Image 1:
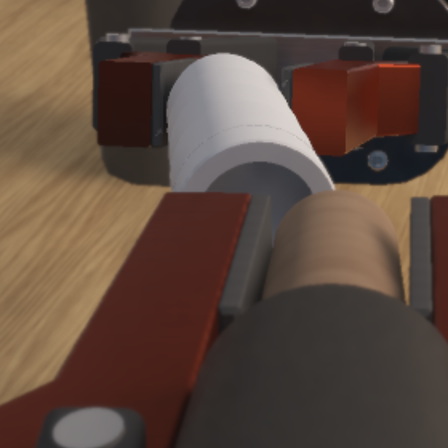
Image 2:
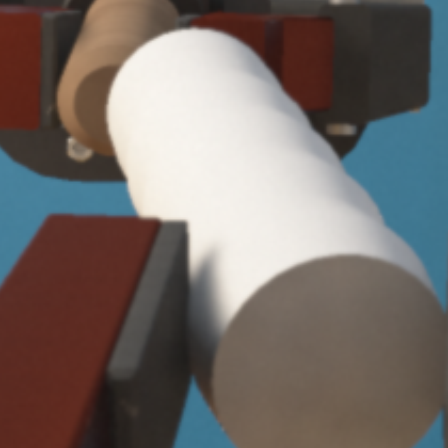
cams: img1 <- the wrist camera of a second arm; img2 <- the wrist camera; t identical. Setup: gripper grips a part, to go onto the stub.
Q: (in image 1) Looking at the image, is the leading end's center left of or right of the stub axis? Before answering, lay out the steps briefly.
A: Leading end at [258, 220], stub at [336, 245]
Gap along the axis ≈ 6.2 mm
Pushed straight on, it lands at [254, 236]
Its miss has a component of 82.6 px left
Scale that way ≈ 9.04 px/mm
Offset = 82.6 / 9.04 = 9.1 mm
Answer: Left

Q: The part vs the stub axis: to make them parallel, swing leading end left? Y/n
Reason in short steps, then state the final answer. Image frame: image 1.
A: Leading end at [258, 220]
50 mm back along its center line: [231, 132]
If it were straight, that would be at [281, 131]
The difference has a component of 49.4 px left
At about 6.46 px/mm, that's 49.4 / 6.46 = 7.6 mm
Its back end leans asin(7.6 / 50) = 9° that way, so its leading end points right
Answer: Yes
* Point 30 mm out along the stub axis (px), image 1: [338, 178]
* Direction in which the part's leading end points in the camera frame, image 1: [0.22, 0.17, -0.96]
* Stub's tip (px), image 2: [115, 105]
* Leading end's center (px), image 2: [193, 111]
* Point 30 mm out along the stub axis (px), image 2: [96, 180]
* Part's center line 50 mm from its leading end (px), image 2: [274, 259]
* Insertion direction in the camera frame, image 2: [-0.14, -0.24, 0.96]
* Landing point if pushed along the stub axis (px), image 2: [193, 97]
